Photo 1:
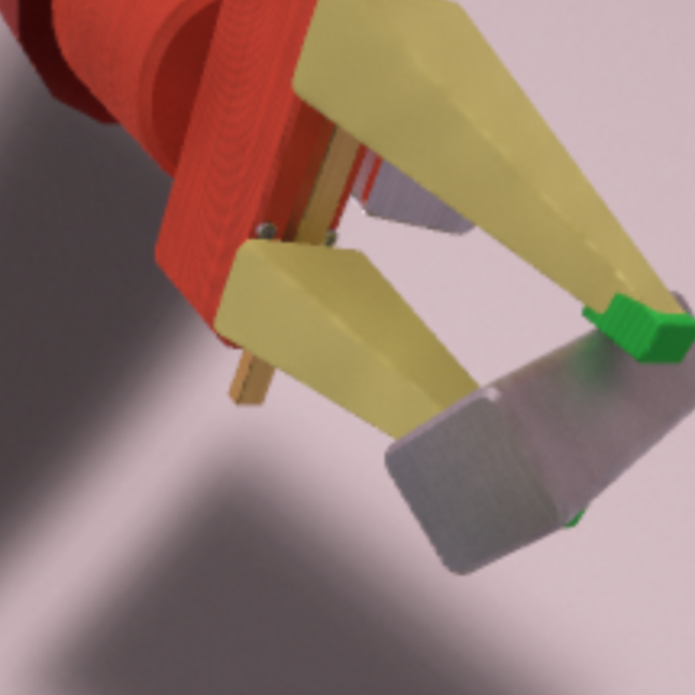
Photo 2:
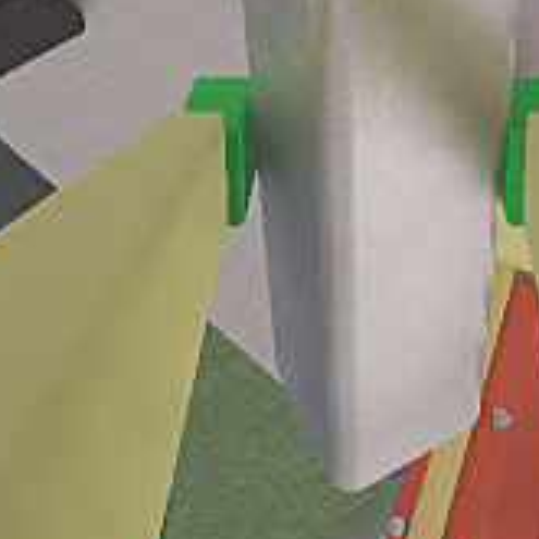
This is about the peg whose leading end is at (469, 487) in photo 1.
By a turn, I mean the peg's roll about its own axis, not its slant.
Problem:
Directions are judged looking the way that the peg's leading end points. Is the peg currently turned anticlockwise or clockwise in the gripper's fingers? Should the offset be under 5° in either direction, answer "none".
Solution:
Anticlockwise

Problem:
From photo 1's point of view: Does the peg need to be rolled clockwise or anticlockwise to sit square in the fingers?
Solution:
Anticlockwise
